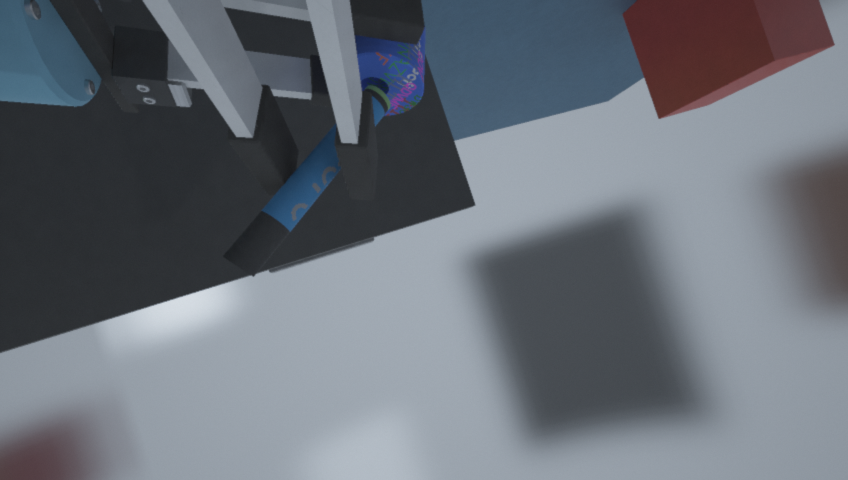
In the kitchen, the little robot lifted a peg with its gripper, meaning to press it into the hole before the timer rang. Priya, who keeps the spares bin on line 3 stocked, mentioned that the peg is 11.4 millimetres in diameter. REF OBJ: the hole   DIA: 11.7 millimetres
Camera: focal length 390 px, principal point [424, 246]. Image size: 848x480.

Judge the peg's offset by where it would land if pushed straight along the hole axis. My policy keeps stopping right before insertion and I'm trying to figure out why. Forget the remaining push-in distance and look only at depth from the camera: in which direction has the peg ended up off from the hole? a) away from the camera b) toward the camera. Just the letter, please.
b
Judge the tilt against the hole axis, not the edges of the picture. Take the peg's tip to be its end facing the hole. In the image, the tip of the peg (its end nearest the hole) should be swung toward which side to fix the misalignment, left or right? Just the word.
left
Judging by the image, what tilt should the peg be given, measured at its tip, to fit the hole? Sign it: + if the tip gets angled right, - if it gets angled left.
-30°
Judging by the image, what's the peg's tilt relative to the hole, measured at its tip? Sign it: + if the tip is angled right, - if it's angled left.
30°
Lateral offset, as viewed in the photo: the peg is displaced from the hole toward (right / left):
Right
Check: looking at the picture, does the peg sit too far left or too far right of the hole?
Too far right
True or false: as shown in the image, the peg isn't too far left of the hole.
True
